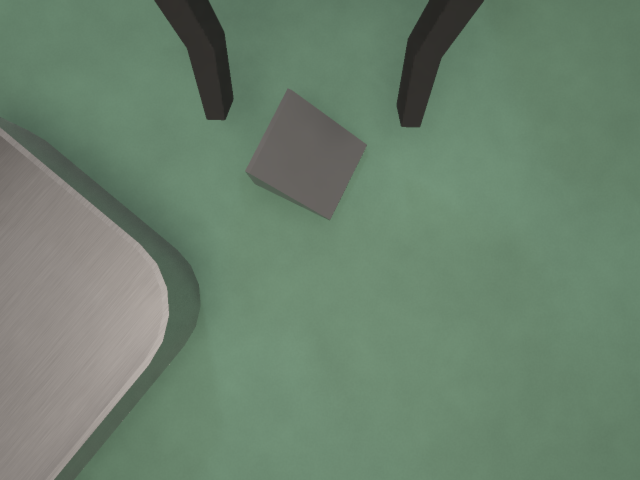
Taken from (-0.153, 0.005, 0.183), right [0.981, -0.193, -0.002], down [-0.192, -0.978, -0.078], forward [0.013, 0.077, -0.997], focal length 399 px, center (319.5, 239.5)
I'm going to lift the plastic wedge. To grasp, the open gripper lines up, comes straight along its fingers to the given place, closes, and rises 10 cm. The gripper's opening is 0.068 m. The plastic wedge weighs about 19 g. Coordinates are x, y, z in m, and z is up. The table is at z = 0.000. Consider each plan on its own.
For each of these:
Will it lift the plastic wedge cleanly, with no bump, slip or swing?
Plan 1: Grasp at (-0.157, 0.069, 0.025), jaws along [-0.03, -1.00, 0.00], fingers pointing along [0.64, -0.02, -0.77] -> No
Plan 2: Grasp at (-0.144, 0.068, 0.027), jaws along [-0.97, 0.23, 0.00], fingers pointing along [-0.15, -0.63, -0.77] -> No
